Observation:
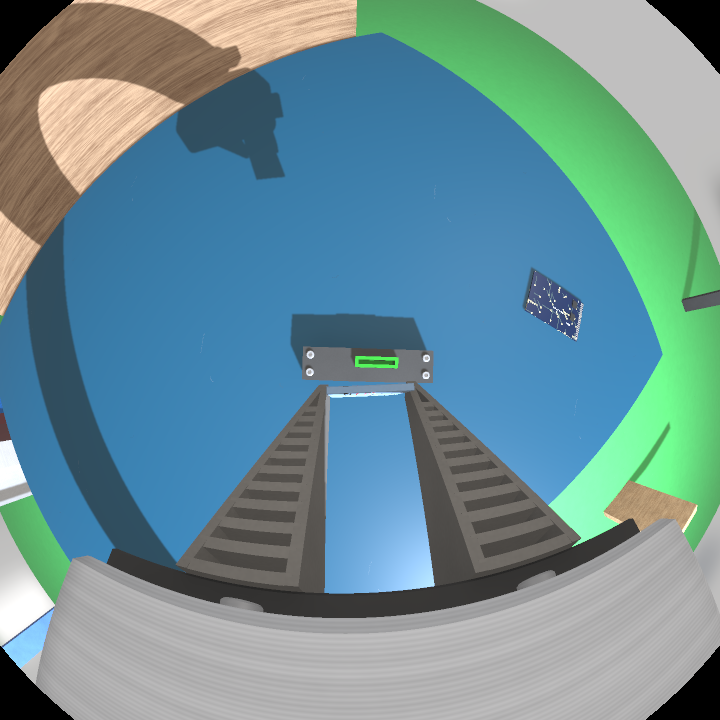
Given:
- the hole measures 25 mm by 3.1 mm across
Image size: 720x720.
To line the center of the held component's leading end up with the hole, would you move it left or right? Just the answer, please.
right

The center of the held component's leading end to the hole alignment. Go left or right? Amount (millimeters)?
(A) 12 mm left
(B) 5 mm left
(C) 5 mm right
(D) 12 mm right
D

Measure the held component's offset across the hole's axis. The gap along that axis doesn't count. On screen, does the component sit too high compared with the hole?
No

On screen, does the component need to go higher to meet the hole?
Yes

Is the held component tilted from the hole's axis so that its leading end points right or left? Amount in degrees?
left, 1°

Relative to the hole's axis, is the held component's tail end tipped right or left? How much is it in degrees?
right, 1°

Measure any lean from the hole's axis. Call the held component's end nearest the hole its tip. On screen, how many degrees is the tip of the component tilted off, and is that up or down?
7°, down
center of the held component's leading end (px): (363, 393)
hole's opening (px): (376, 362)
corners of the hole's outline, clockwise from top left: (358, 359), (395, 360), (395, 364), (358, 363)
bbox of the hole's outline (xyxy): [358, 359, 395, 364]
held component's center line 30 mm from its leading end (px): (370, 389)
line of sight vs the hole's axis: 5°
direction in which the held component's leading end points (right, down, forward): [-0.05, 0.16, 0.99]

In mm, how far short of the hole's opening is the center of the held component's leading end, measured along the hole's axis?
Unclear from nearly end-on: about 79 to 99 mm. A side view would help.
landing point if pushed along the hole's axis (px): (359, 384)
